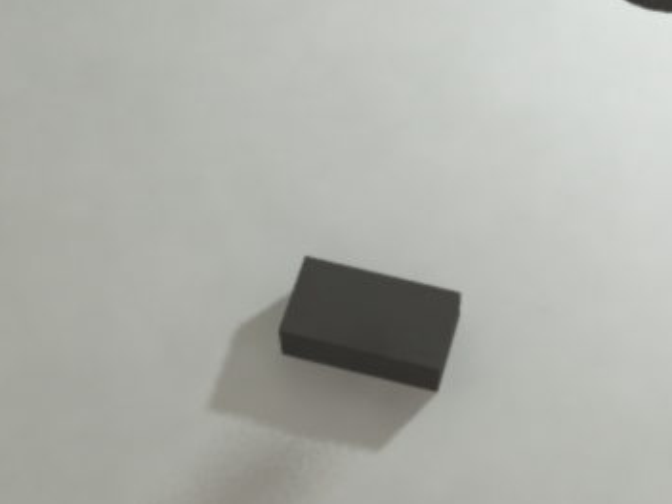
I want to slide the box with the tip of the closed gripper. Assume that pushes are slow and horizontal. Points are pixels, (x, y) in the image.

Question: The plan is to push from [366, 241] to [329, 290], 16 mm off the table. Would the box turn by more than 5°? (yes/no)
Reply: yes
